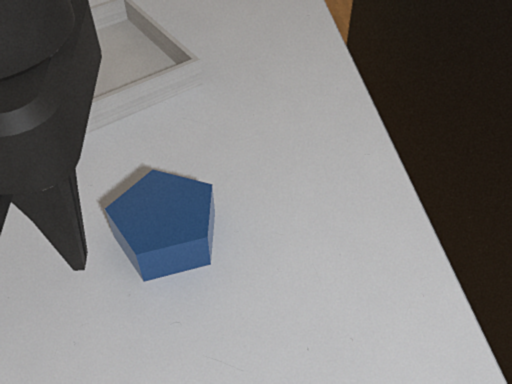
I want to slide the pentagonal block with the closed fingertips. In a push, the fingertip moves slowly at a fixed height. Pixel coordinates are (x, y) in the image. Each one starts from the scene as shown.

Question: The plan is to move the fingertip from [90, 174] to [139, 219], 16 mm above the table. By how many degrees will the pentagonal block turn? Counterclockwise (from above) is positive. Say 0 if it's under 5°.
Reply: 20

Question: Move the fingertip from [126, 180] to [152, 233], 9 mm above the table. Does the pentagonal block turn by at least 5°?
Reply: Yes.

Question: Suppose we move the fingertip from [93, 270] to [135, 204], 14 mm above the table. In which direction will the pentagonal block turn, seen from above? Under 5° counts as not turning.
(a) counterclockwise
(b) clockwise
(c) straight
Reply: b

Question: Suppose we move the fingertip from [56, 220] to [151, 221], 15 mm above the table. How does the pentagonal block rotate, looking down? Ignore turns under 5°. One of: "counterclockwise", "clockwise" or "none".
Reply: none

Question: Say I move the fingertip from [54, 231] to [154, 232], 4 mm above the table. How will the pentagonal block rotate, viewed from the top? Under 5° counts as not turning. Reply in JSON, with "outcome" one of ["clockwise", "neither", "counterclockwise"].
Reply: {"outcome": "neither"}

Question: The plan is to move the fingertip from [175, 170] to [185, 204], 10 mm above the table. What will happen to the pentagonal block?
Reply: It slides, and turns clockwise by about 10° (seen from above).

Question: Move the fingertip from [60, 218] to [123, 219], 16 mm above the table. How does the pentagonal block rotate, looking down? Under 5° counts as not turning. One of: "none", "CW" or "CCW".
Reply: none

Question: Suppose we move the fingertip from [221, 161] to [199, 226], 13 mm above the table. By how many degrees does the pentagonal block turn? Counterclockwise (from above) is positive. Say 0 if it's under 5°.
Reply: -34

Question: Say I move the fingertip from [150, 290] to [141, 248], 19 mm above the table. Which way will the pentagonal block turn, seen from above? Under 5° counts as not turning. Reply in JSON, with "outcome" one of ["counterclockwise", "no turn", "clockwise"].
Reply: {"outcome": "clockwise"}

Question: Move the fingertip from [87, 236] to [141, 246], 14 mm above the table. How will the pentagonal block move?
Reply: It slides, and turns counterclockwise by about 20° (seen from above).

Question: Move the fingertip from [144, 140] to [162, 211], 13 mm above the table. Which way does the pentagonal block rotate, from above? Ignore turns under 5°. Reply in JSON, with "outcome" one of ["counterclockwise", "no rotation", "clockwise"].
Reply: {"outcome": "no rotation"}
